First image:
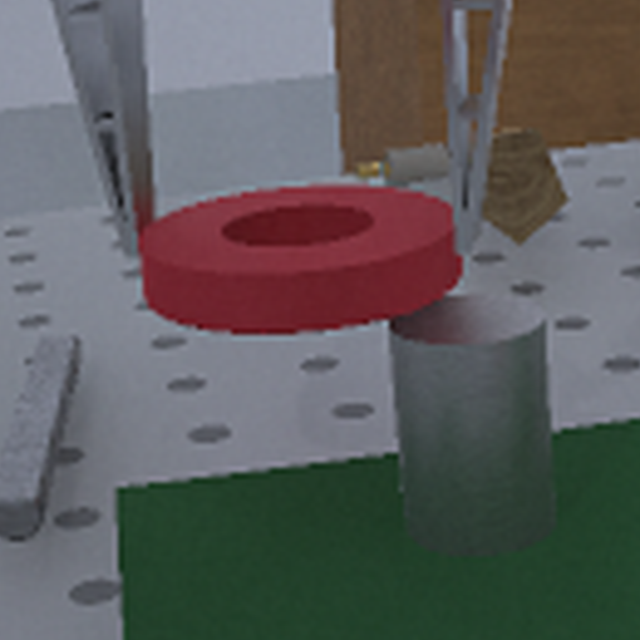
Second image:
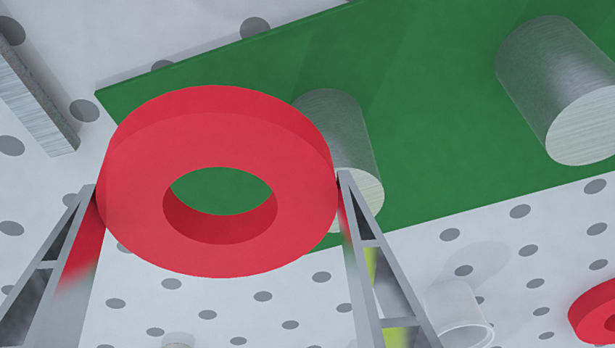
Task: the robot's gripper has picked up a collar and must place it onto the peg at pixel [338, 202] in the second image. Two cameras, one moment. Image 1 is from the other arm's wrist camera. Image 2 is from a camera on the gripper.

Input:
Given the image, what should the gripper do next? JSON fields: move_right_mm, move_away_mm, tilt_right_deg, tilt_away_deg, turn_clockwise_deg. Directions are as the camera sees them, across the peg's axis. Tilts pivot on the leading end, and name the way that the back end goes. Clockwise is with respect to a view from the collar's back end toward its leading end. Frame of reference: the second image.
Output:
{"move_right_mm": 27.6, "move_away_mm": 13.0, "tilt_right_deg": 0, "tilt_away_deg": 0, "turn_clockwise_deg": 0}
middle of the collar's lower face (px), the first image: (302, 281)
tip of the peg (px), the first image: (466, 318)
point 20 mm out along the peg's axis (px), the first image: (458, 190)
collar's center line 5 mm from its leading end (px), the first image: (300, 251)
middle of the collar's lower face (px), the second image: (222, 179)
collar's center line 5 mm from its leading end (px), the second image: (221, 194)
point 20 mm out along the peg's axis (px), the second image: (349, 265)
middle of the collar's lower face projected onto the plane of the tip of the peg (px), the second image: (223, 172)
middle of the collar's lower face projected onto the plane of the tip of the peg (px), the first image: (304, 295)
